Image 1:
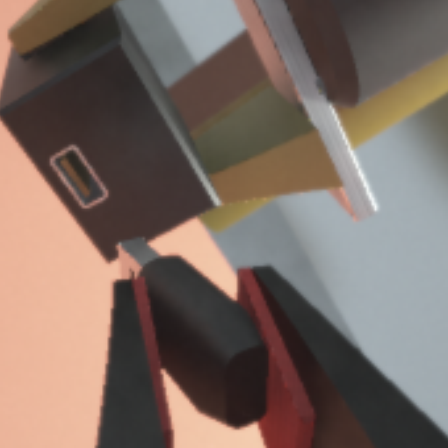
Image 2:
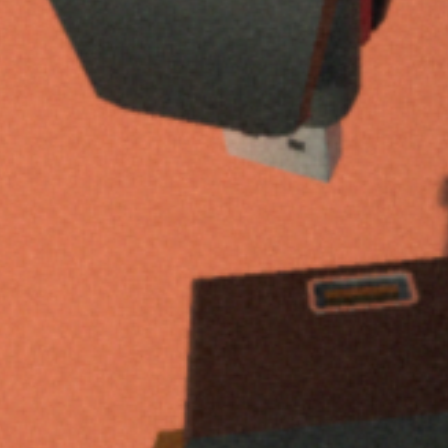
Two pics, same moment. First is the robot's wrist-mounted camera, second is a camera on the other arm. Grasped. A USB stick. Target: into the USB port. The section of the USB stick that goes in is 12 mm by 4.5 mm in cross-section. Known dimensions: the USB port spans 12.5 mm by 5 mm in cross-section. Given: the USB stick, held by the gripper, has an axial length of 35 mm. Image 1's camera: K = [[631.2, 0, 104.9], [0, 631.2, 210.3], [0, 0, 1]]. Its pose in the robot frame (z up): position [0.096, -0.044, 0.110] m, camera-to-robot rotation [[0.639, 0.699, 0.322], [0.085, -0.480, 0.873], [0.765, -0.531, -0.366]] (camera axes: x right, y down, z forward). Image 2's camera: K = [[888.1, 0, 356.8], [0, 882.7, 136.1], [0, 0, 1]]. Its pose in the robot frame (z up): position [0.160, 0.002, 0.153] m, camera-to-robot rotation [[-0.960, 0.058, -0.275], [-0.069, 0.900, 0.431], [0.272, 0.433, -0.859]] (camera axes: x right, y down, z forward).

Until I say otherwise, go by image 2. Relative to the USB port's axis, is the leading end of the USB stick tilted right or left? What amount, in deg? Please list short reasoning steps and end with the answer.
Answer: Leading end at (285, 153)
10 mm back along its center line: (277, 96)
If it were straight, that would be at (279, 73)
The difference has a component of 2.0 px left
At about 9.84 px/mm, that's 2.0 / 9.84 = 0.2 mm
Its rear end leans asin(0.2 / 10) = 1° that way, so its leading end points right
=> Right, 1°

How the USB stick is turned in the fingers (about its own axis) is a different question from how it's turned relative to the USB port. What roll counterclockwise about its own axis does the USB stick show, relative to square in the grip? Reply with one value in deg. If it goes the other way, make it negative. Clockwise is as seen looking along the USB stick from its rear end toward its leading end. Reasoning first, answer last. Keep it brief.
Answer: Across its leading end, its midline runs from (235, 139) to (336, 168)
Square in the fingers, that would run from (235, 138) to (336, 169)
So it's rolled about 1° counterclockwise
=> 1

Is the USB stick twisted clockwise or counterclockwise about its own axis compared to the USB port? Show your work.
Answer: Across its leading end, its midline runs from (235, 139) to (336, 168)
Matched to the USB port, that would run from (230, 159) to (339, 148)
So it's rolled about 27° clockwise
=> Clockwise

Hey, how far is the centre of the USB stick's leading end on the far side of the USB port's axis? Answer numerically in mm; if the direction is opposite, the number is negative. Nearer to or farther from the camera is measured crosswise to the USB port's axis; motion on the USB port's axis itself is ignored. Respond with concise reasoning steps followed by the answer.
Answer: Image 2: leading end at (285, 153), USB port at (362, 291)
Image 1: leading end at (131, 270), USB port at (79, 177)
Let g be the gap along the axis, d the offset away from image 2's camera, and s the offset to the right in image 2
s ≈ -8.5 mm
In image 2 it looks 15.0 mm out along the axis: 0.74 g + 0.68 d + 0.03 s = 15.0
In image 1 it looks 8.2 mm across the axis (right is positive): -0.9 d - 0.43 s = 8.2
Solving: g = 25.3 mm, d = -5.0 mm
=> -5.0

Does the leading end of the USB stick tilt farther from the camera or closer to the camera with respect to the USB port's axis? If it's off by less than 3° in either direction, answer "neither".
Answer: Farther
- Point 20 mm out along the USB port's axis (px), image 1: (82, 229)
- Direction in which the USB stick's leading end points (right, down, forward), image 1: [-0.38, -0.34, 0.86]
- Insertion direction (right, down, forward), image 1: [-0.06, -0.50, 0.86]
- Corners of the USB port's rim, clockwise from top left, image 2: (312, 282), (406, 274), (413, 300), (315, 309)
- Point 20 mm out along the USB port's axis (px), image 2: (360, 165)
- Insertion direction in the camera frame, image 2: [0.01, 0.84, 0.54]
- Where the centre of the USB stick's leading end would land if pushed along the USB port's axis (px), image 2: (296, 321)
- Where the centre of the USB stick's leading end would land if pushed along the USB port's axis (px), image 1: (120, 199)
